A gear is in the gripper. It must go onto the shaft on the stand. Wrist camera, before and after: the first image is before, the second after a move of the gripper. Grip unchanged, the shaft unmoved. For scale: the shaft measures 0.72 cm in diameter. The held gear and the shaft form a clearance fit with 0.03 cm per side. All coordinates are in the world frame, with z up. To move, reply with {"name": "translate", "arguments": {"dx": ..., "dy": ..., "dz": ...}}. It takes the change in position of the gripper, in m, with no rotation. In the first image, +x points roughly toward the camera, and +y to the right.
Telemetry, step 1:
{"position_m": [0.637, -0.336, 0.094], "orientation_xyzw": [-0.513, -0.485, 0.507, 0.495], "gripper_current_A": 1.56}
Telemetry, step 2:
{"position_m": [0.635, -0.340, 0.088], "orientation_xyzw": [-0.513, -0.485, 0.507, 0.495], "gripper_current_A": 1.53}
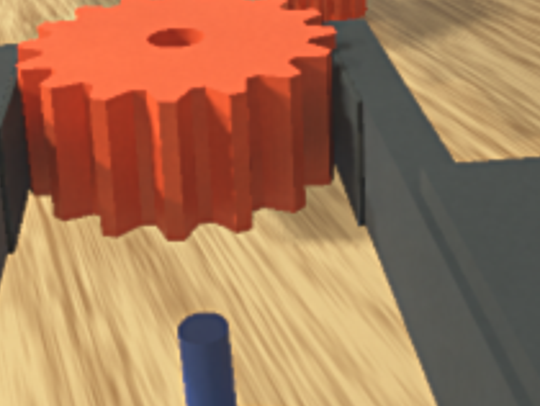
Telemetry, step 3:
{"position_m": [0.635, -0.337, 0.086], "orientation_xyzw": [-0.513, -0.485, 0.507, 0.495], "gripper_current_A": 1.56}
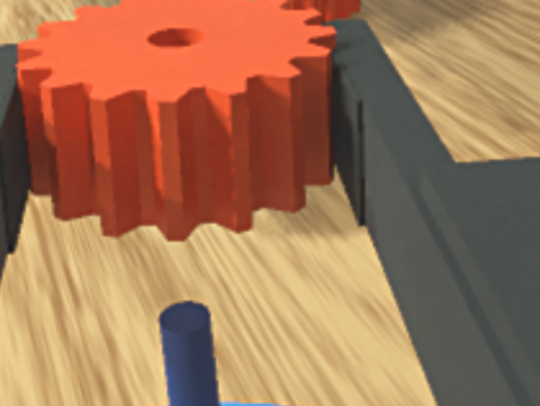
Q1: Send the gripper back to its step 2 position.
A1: {"name": "translate", "arguments": {"dx": 0.000, "dy": -0.003, "dz": 0.002}}
